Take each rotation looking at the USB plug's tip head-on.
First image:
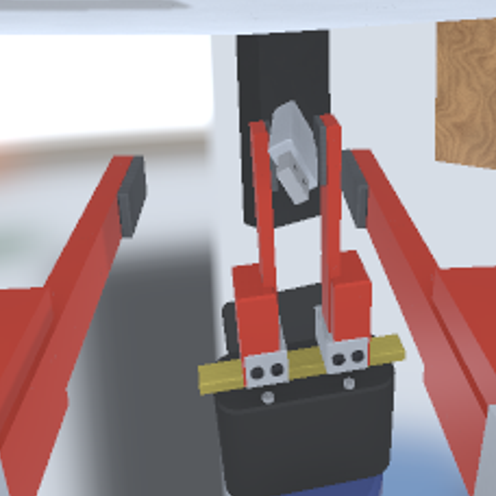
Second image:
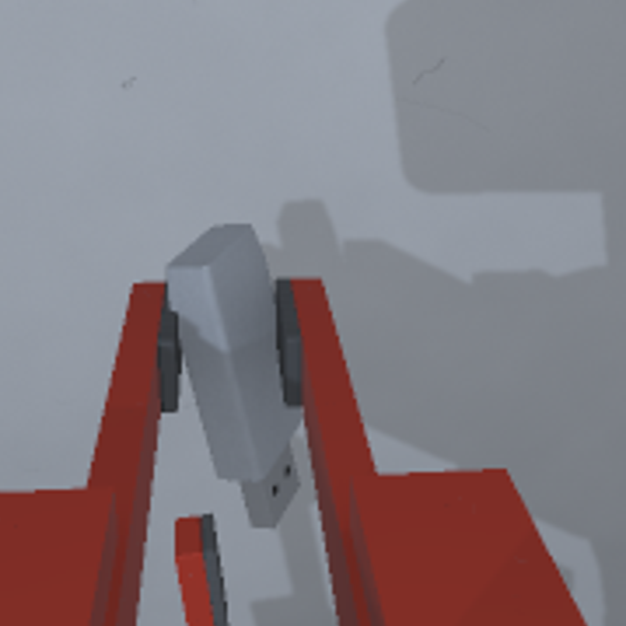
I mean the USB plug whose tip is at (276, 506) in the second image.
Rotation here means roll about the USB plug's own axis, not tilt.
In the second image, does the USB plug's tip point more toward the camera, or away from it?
Away
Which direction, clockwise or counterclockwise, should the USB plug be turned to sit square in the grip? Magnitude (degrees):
Clockwise, 27.2 degrees
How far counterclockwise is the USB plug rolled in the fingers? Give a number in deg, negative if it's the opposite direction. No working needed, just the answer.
27.2
